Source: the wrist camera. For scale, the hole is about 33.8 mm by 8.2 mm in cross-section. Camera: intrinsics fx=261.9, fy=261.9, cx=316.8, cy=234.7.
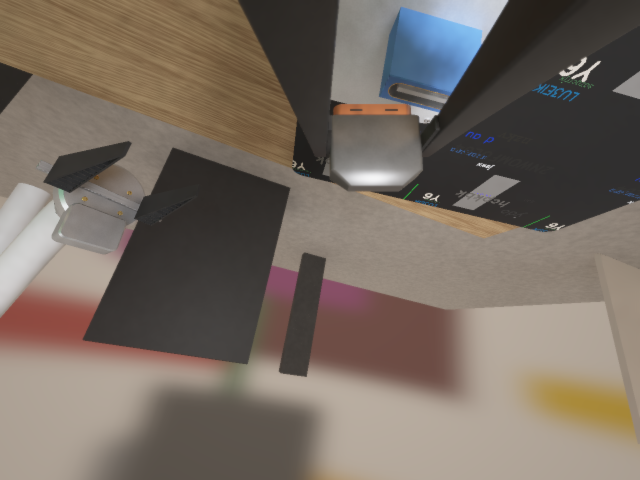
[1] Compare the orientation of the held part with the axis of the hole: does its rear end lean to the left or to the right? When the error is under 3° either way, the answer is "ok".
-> Right
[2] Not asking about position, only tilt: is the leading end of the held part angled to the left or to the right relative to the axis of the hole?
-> Left
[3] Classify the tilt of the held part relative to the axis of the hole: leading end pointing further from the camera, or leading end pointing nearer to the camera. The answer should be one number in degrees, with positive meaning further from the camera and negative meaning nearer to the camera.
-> -4
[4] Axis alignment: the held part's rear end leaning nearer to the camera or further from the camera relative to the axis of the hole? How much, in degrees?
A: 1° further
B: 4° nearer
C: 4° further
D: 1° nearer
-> C
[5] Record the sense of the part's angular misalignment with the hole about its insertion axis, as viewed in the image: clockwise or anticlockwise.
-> anticlockwise
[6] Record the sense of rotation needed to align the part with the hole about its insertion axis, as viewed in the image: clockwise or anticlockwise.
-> clockwise
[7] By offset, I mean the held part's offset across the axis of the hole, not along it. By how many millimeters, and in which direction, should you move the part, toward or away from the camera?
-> 7 mm away from the camera
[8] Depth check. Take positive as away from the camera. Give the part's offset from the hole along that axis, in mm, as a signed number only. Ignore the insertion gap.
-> -7
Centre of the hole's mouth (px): [425, 97]
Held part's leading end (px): [371, 109]
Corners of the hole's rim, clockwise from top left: [393, 81], [466, 101], [454, 112], [386, 94]
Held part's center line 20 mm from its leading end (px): [373, 152]
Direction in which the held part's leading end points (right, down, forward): [0.00, -0.98, 0.17]
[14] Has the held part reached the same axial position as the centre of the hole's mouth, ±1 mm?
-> No
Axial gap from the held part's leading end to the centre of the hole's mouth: 13 mm
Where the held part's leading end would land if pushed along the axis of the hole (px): [376, 84]
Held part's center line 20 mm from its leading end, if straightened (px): [364, 150]
